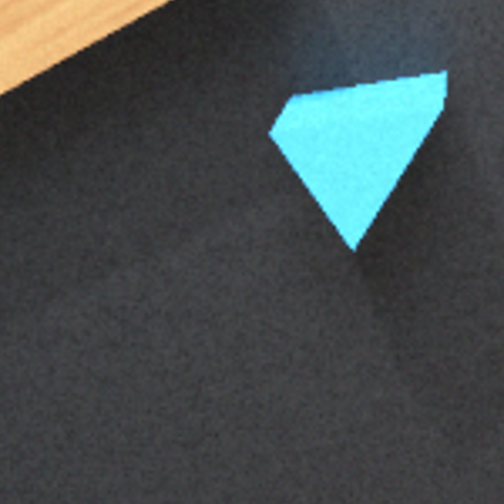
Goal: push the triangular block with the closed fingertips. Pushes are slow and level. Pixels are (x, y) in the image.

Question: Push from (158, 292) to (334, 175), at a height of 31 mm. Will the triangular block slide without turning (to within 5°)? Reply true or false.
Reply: true

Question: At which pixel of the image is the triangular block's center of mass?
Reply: (361, 144)

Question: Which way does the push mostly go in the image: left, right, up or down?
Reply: right
